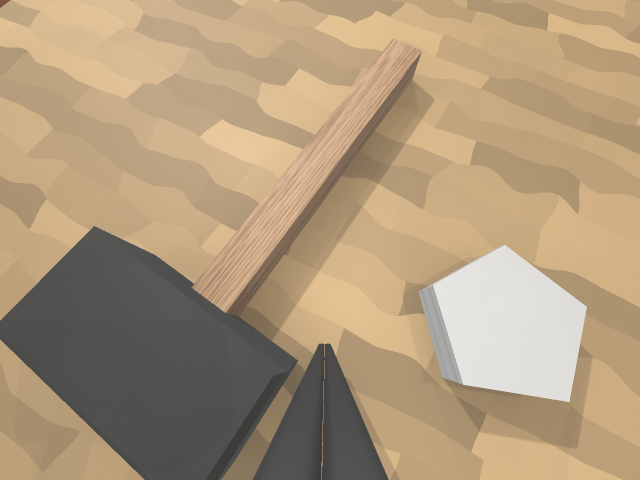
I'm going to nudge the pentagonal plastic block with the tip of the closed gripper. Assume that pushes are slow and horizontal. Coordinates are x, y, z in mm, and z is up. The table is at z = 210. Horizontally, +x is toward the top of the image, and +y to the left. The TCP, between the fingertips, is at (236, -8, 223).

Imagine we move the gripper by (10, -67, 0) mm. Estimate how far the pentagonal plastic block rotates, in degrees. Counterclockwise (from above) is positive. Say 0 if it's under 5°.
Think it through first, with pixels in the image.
The push goes from (324, 352) to (460, 331).
In the image, it goes mostly right.
The center of mass is at (496, 321).
The push's line passes through the center of mass.
Pushing right, through the center of mass, slides it with almost no turn.
Answer: 0

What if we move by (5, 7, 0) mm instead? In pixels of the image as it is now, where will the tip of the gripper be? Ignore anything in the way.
(310, 341)

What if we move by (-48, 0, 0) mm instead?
(325, 475)

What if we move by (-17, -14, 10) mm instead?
(357, 396)

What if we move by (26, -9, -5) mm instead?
(341, 300)
